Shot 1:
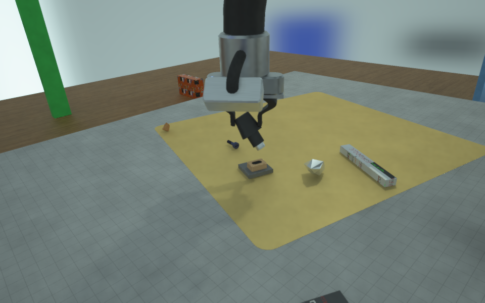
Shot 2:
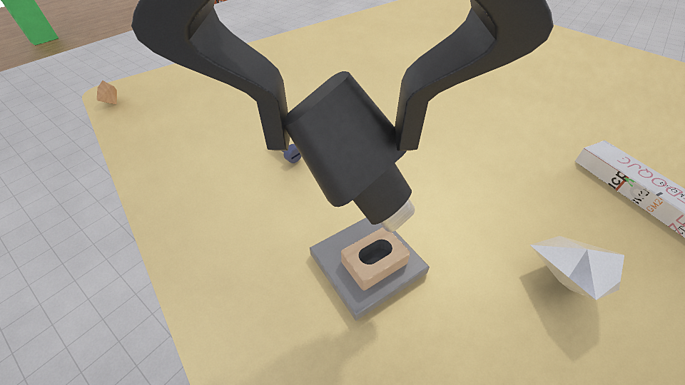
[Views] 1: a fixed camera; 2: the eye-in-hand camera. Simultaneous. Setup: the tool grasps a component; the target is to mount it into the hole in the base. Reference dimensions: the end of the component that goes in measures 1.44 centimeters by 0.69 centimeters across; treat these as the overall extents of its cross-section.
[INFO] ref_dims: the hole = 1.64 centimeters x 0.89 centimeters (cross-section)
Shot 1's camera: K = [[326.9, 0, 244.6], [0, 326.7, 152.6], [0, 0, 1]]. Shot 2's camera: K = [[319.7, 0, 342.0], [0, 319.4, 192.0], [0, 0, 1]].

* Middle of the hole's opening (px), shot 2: x=375, y=251
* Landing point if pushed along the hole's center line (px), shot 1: x=261, y=163
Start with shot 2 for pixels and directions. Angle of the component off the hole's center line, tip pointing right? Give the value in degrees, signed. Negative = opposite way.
32
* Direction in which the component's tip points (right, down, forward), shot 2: [0.53, 0.66, 0.53]
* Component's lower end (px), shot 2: x=399, y=218
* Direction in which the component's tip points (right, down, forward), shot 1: [0.53, 0.83, 0.19]
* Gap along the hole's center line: 25 mm
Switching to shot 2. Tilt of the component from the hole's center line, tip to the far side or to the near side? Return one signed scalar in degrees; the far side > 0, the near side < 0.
-1
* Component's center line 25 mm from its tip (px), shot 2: x=367, y=173
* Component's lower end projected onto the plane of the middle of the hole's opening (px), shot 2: x=393, y=254
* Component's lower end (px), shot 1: x=261, y=148
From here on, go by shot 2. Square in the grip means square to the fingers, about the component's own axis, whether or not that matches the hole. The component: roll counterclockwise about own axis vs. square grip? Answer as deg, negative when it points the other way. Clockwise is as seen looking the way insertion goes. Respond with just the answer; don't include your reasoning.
28
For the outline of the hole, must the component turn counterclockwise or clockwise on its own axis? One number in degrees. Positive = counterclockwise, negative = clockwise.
3
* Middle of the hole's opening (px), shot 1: x=256, y=162
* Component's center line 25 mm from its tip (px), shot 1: x=252, y=134
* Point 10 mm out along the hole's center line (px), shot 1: x=256, y=156
